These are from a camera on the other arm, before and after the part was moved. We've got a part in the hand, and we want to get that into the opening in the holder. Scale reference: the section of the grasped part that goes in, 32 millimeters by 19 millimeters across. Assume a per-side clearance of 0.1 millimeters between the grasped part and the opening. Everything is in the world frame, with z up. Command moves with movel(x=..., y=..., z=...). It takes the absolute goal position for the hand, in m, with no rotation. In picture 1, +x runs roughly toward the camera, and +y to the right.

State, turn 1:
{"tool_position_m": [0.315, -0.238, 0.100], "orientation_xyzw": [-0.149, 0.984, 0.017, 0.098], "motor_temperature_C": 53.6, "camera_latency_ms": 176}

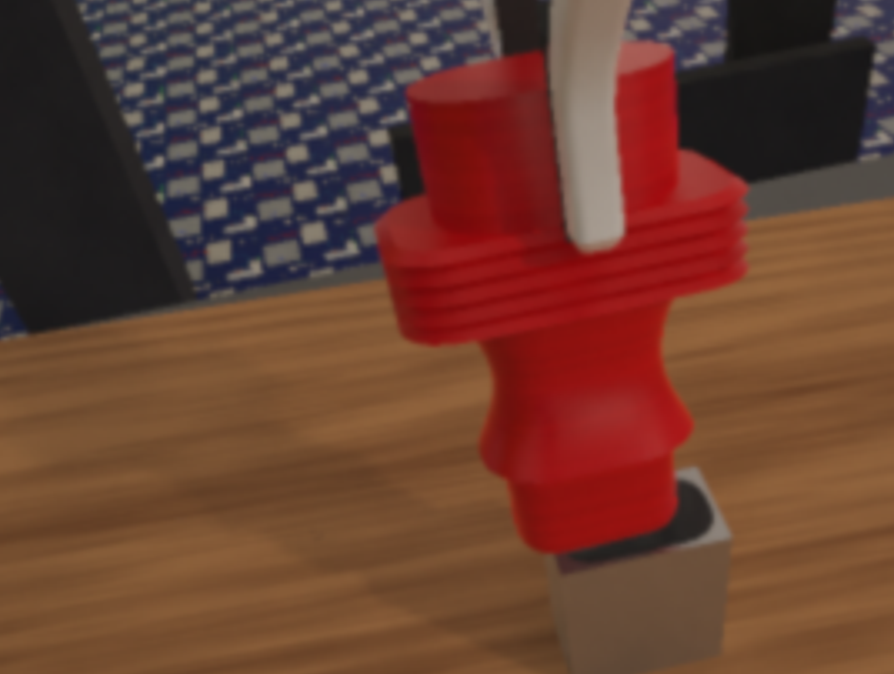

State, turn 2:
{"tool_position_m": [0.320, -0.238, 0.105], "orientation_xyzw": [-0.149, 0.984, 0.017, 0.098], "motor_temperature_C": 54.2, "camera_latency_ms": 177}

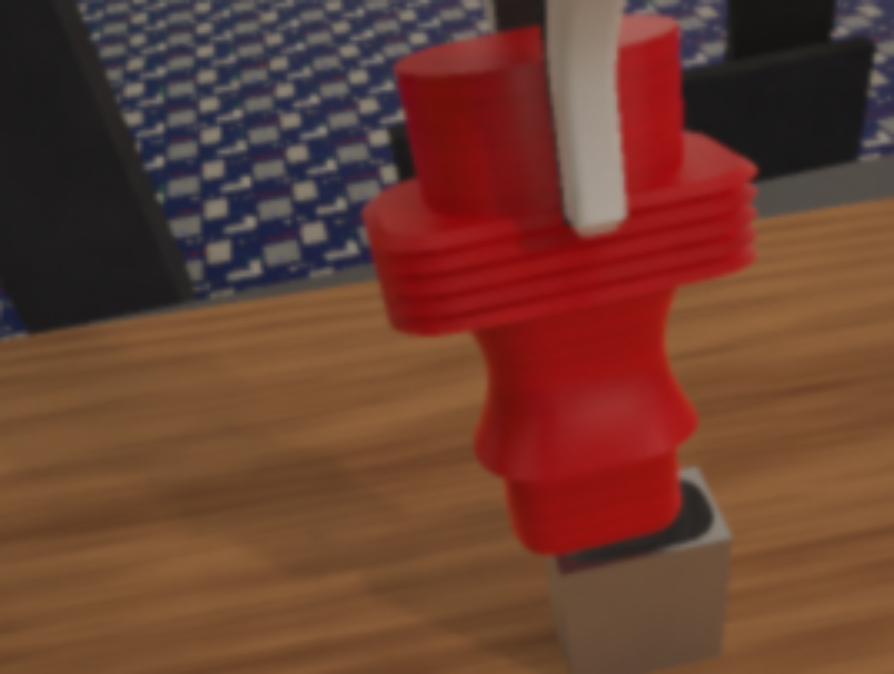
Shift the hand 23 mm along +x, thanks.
movel(x=0.343, y=-0.238, z=0.105)
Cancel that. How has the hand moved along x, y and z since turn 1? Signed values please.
[0.005, 0.000, 0.005]
